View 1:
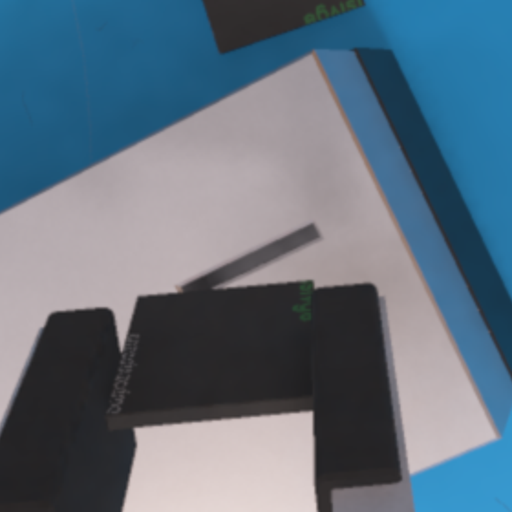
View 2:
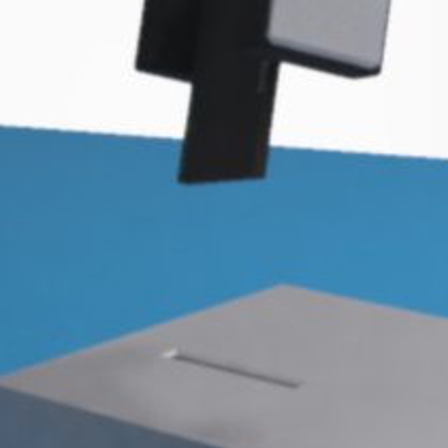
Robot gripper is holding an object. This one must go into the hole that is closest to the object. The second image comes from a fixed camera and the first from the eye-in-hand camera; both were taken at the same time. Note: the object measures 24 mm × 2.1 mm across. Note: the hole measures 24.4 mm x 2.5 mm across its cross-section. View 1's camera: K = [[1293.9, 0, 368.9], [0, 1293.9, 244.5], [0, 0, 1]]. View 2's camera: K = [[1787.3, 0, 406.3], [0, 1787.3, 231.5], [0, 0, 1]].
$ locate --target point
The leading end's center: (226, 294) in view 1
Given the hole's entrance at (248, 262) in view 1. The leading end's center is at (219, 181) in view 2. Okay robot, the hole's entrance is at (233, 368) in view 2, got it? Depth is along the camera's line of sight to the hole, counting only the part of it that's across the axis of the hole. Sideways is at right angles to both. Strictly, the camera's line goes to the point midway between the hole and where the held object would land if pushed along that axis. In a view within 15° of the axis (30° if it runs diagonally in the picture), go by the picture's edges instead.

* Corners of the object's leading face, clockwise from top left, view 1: (137, 295), (313, 278), (315, 292), (139, 309)
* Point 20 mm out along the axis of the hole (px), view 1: (208, 283)
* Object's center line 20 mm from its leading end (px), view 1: (217, 363)
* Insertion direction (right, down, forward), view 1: [0.19, -0.14, 0.97]
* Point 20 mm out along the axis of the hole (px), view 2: (232, 235)
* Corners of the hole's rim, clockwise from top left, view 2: (165, 354), (176, 351), (304, 382), (293, 386)
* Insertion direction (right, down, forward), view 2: [-0.02, 0.97, 0.23]
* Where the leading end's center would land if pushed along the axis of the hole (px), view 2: (220, 359)
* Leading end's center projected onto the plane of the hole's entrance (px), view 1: (278, 264)
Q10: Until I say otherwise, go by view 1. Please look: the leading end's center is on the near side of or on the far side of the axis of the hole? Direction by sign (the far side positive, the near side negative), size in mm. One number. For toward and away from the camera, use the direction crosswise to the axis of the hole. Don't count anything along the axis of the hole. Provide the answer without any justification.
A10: -4
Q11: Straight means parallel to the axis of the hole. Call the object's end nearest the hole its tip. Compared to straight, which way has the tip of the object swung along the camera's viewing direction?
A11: Away from the camera
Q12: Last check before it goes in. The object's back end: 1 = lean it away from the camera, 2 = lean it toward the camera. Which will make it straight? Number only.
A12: 1
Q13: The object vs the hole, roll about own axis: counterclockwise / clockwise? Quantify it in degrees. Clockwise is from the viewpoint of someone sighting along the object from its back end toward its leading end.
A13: 23° clockwise
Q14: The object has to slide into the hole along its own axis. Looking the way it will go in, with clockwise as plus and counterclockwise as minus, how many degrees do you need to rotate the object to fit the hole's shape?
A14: -23°
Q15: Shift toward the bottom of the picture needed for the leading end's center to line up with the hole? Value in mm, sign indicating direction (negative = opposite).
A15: -3
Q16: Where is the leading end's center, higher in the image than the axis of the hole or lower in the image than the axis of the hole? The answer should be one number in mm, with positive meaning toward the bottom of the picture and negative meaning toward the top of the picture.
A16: 3
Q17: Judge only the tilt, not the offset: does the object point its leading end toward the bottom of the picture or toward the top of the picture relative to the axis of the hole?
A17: Up
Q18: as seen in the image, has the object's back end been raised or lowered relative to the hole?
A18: it's been lowered.
